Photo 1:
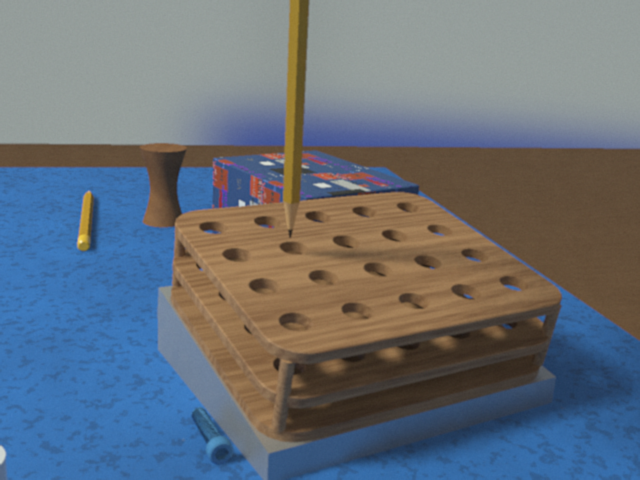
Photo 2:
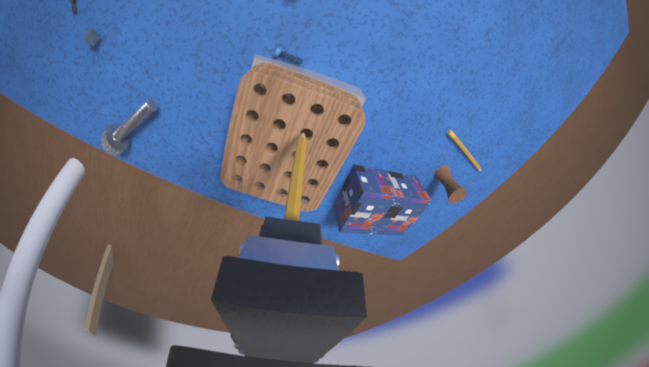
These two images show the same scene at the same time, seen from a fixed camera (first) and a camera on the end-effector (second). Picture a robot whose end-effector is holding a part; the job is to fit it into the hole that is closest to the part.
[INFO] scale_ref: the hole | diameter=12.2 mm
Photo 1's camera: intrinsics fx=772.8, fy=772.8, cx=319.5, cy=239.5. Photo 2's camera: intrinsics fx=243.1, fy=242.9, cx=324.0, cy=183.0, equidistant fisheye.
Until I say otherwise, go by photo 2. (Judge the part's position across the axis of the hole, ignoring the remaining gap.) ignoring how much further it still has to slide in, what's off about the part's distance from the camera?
it's too close
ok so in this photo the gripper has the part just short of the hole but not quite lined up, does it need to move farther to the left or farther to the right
farther to the right
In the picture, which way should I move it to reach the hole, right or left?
right
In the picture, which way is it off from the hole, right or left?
left
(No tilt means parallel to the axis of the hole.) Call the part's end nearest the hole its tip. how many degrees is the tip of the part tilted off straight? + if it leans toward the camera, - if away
-6°
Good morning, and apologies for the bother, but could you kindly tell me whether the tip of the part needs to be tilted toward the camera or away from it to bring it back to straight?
Toward
